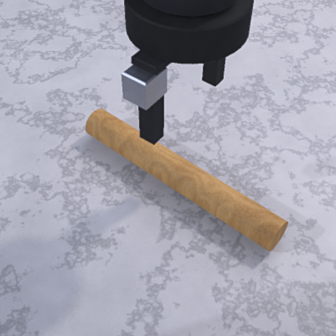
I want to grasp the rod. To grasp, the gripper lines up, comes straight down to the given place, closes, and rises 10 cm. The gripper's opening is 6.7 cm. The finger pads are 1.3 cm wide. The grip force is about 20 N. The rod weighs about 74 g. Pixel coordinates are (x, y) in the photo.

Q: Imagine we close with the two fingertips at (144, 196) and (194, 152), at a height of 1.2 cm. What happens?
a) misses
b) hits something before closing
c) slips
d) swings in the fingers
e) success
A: e
